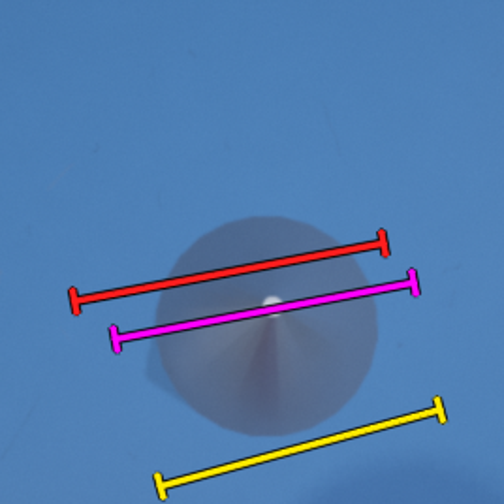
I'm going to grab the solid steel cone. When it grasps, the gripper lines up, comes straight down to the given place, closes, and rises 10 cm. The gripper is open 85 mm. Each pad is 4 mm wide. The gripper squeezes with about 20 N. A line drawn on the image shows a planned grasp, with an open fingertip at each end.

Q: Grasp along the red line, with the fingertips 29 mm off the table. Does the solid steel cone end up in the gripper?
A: No
